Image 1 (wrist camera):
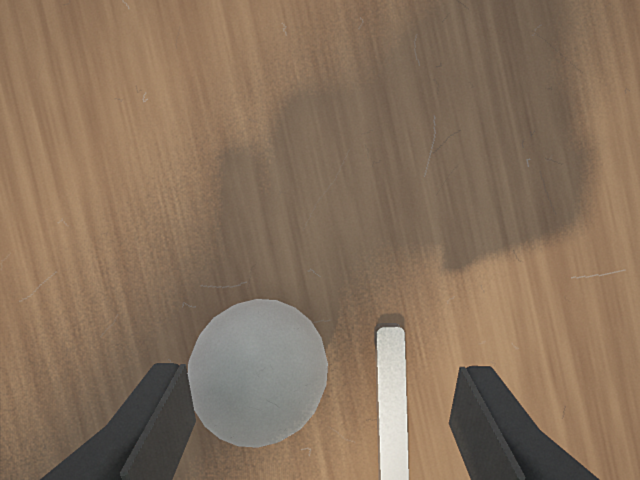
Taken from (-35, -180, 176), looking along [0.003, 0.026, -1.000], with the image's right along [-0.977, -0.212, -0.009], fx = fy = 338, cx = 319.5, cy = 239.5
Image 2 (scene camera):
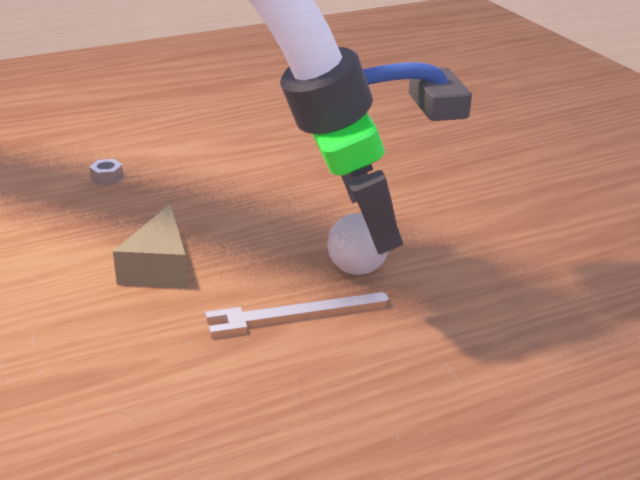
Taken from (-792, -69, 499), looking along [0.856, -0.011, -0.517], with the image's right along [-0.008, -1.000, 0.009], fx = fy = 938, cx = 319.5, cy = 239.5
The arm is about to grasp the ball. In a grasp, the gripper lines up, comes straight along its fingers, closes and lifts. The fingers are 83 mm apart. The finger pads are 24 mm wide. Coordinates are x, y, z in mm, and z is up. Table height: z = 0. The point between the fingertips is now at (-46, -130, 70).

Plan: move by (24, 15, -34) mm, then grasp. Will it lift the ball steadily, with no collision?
Yes

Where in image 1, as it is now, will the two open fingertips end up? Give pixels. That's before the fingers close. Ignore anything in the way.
(159, 376) and (357, 378)

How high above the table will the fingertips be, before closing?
36 mm
